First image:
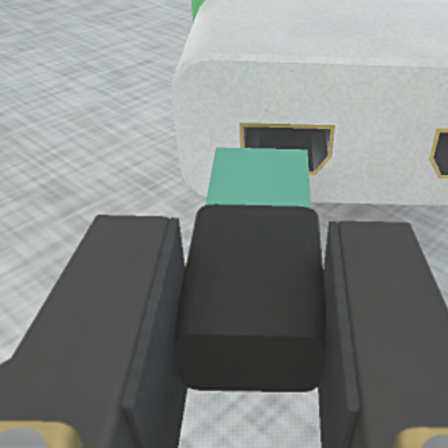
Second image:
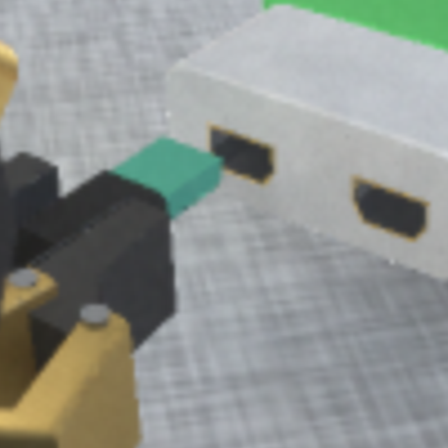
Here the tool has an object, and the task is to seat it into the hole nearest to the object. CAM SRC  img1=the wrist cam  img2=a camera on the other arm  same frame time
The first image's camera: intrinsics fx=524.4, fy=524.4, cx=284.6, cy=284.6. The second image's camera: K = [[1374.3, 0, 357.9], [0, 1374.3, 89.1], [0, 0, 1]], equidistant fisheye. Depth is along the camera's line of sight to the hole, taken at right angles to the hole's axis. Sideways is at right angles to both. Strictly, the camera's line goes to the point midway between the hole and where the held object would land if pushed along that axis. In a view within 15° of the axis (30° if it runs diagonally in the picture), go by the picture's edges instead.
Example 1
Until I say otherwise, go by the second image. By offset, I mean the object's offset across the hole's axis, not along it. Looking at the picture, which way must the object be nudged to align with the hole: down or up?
Down
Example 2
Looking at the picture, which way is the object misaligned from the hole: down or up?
Up
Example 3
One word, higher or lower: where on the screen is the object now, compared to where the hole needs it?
higher
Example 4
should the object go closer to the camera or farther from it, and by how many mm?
closer to the camera, 1.8 mm
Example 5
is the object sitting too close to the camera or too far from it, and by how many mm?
too far from the camera, 1.8 mm
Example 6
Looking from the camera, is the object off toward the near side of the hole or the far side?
Far side
